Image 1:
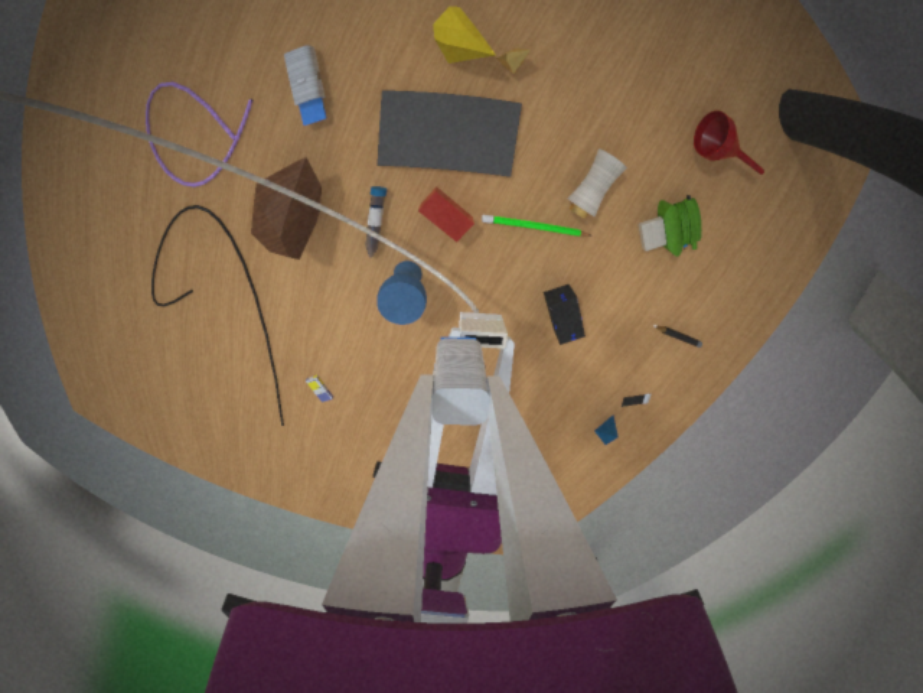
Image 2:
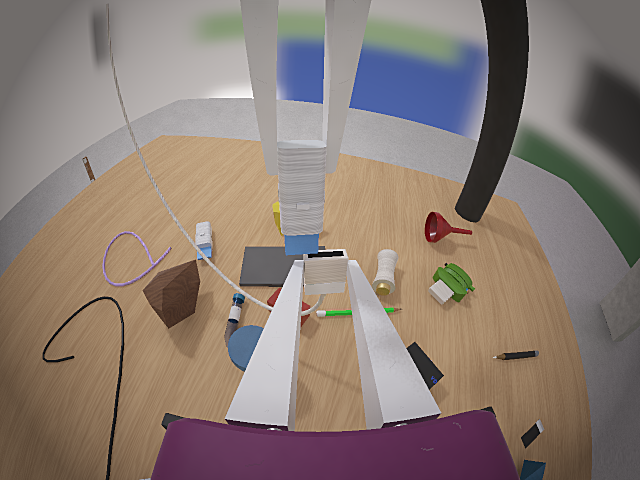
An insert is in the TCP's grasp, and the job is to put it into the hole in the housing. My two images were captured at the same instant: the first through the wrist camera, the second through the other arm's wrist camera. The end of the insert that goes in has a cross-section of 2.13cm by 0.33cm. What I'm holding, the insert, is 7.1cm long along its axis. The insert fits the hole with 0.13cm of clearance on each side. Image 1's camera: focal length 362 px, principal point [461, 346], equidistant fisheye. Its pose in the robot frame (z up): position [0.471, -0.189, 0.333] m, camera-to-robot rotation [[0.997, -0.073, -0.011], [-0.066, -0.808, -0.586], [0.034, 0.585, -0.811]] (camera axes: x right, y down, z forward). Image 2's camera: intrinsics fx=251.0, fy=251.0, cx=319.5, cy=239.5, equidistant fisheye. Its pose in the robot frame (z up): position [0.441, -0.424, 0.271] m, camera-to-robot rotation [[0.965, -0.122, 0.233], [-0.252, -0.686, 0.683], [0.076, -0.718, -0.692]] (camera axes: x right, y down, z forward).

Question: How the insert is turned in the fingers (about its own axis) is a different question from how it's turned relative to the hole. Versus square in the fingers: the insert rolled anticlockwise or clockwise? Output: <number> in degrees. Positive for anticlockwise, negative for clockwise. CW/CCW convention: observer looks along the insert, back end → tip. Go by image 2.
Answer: 0
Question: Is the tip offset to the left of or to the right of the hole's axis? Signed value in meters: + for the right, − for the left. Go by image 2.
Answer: -0.0159
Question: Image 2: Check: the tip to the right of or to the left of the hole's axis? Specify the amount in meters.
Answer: 0.0159 m left
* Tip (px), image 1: [458, 339]
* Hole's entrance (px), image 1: [483, 340]
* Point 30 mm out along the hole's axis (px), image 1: [488, 363]
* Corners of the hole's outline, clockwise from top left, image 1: [464, 334], [503, 336], [502, 345], [464, 343]
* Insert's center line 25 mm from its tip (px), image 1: [458, 358]
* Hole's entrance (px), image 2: [325, 254]
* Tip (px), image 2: [301, 252]
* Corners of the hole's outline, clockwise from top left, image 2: [307, 252], [342, 250], [344, 256], [308, 257]
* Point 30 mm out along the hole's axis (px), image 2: [328, 214]
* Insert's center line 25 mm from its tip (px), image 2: [301, 219]
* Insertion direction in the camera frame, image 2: [-0.03, 0.82, 0.57]
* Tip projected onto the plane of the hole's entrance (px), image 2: [301, 255]
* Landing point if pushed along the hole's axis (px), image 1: [458, 338]
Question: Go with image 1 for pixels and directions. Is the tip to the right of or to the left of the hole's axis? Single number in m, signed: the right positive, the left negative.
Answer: -0.0156
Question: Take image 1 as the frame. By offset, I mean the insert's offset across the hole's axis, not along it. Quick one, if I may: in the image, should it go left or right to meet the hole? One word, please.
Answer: right
